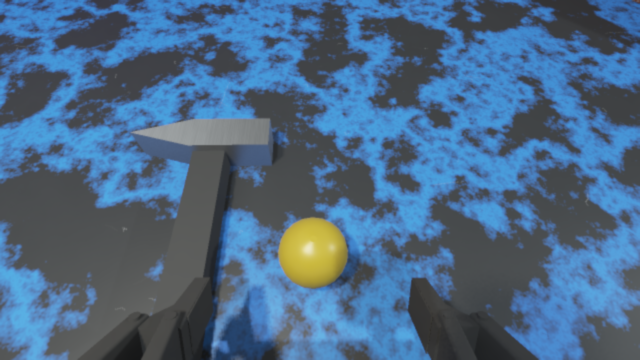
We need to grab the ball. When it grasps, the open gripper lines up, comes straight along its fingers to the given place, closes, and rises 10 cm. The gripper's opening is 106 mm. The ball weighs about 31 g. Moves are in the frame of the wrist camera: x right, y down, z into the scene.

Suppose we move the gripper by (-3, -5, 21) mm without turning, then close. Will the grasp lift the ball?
No.

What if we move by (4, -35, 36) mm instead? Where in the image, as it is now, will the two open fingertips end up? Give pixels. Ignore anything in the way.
(237, 219) and (399, 220)

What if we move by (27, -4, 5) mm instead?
(263, 283) and (454, 283)

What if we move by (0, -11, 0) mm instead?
(211, 273) and (409, 273)

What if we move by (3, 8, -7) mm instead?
(212, 315) and (419, 315)
